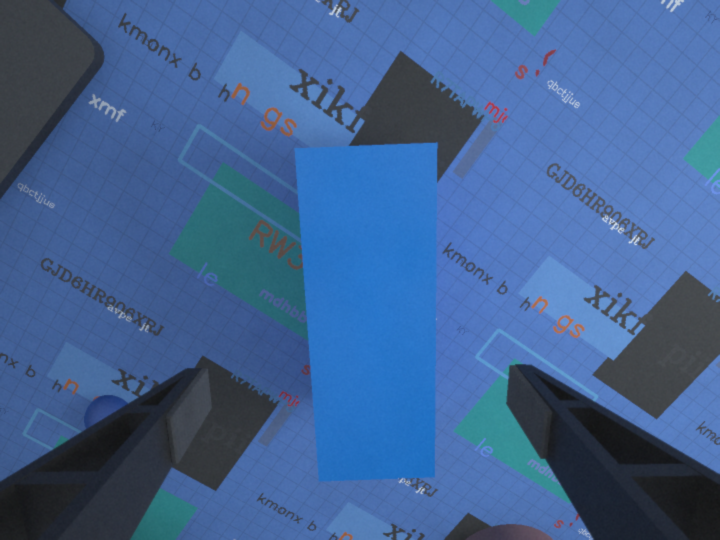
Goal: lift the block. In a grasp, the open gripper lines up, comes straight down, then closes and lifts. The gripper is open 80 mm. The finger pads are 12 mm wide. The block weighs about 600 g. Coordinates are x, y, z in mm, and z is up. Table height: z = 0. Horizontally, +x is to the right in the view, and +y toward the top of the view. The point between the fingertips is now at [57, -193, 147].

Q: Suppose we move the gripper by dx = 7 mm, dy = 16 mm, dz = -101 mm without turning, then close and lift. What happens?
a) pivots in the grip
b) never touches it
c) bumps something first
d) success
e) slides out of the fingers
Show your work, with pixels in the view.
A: Open fingertips: [290, 252] and [452, 250]
Their height above the table: 46 mm
Way in: clear.
The fingers overlap it by 28 mm from their tips.
Width at the pads: 57 mm
Once gripped, the pads press on it head-on.
Weight: about 600 g
Center of mass: [369, 303], 30 mm horizontally from the middle of where it's gripped
The pads can hold that.
Answer: d

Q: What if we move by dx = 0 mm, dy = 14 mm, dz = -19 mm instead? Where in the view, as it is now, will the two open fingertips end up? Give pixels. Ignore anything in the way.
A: [227, 314] and [489, 312]

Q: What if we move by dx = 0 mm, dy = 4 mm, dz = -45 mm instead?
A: [250, 316] and [465, 313]

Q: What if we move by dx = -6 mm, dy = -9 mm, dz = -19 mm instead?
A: [214, 383] and [465, 380]

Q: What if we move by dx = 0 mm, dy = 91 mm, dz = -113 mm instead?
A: [274, 94] and [441, 93]

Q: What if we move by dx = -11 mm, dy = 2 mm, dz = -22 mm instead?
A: [197, 346] and [448, 343]

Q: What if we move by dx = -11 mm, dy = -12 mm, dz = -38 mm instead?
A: [219, 364] and [439, 361]

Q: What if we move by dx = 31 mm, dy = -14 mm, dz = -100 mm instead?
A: [340, 310] and [497, 309]
